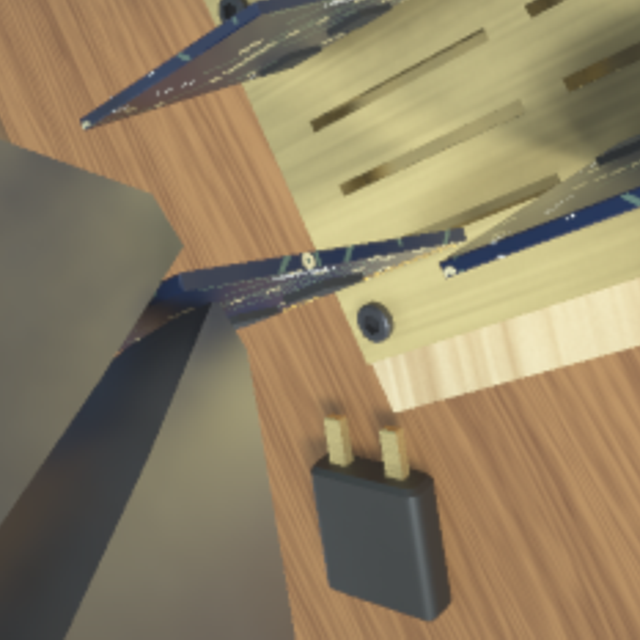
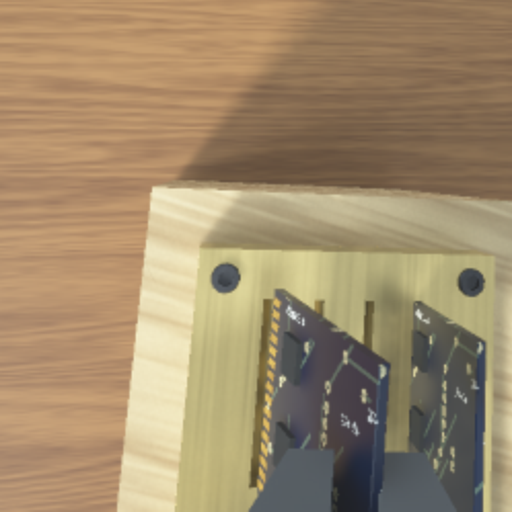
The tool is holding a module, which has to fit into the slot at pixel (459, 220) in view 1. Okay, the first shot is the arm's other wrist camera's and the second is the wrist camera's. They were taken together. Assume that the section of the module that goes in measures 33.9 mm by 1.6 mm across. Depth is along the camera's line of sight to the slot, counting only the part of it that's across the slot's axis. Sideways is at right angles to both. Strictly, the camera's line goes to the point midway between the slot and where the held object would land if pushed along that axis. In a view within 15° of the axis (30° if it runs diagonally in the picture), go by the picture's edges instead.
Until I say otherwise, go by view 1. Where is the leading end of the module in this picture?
(360, 275)
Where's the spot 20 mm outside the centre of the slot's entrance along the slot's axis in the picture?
(377, 270)
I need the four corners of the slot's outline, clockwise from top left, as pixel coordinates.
(368, 250), (556, 172), (563, 186), (374, 262)
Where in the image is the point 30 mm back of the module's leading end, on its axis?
(186, 309)
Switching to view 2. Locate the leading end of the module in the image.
(270, 388)
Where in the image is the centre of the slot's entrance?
(261, 391)
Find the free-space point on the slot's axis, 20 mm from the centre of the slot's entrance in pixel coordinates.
(269, 422)
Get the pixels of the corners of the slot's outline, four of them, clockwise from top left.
(263, 299), (273, 299), (259, 487), (249, 488)
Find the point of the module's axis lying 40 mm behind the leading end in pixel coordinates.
(358, 489)
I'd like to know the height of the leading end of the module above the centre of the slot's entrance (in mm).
17.7 mm
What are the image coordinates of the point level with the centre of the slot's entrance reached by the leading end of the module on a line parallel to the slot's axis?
(263, 364)
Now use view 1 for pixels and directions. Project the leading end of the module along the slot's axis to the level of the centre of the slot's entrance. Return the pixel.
(433, 231)
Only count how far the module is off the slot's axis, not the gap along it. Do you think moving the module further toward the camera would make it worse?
No
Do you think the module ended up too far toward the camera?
No
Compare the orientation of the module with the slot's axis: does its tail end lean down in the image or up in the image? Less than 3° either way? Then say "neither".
Up
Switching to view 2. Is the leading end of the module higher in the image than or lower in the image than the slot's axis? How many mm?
Higher, 4.9 mm
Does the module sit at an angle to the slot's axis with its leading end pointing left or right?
Left
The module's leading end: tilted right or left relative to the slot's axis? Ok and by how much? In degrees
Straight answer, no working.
Left, 12.1°
